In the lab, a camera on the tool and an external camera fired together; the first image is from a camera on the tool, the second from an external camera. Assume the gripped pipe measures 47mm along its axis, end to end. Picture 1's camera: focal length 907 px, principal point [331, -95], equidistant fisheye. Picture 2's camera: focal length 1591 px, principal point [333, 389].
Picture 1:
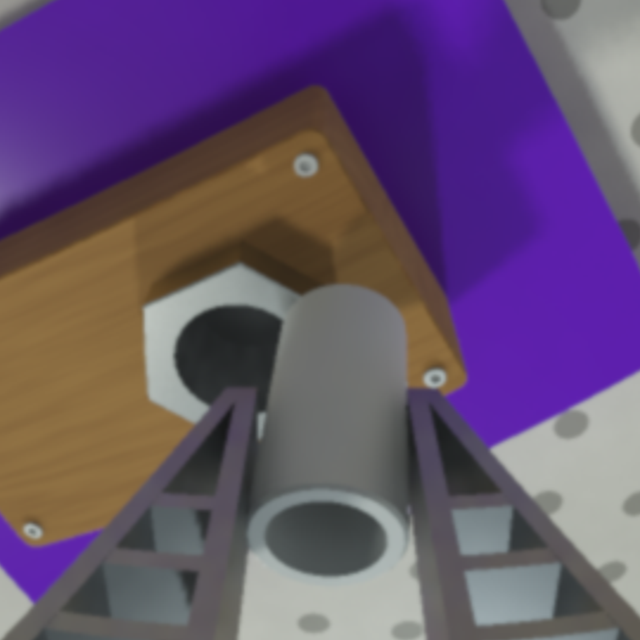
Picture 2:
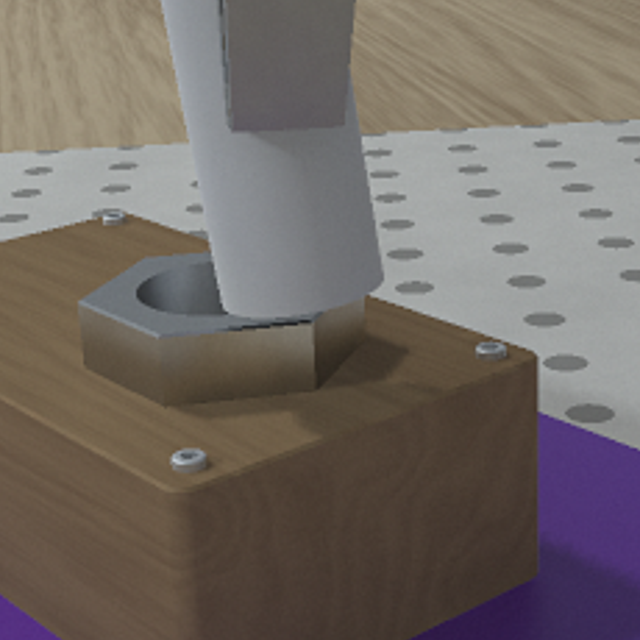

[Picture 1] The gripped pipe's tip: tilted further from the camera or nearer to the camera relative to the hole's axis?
nearer
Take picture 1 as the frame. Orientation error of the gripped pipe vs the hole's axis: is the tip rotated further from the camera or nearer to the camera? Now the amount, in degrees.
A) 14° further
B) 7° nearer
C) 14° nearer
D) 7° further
B
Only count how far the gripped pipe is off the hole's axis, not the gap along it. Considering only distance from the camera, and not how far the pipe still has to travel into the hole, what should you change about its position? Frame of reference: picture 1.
Move it farther from the camera
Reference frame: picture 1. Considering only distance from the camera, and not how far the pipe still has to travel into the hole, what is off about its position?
It is too close to the camera
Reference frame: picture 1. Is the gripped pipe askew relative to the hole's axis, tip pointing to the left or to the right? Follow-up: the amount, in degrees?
3° right
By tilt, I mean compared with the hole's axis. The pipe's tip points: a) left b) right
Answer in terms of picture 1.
b
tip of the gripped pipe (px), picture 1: [344, 335]
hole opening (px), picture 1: [239, 361]
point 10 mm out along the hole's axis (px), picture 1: [234, 391]
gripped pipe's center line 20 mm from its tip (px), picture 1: [337, 410]
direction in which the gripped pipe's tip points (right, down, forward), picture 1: [0.06, -0.15, 0.99]
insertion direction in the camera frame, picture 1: [0.00, -0.03, 1.00]
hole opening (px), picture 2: [222, 286]
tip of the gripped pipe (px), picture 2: [303, 290]
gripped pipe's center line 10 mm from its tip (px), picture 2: [289, 213]
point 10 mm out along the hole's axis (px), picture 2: [216, 215]
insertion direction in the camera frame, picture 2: [0.04, 0.92, 0.38]
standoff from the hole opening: 4.4 mm
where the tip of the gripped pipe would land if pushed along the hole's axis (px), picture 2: [304, 323]
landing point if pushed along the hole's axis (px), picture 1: [343, 322]
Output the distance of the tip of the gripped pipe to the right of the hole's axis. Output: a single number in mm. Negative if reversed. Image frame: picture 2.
10.5
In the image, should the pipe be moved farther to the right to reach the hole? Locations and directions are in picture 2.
No
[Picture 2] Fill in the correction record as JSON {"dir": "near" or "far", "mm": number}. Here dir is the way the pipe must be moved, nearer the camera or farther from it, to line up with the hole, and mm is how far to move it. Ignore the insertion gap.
{"dir": "far", "mm": 16.8}
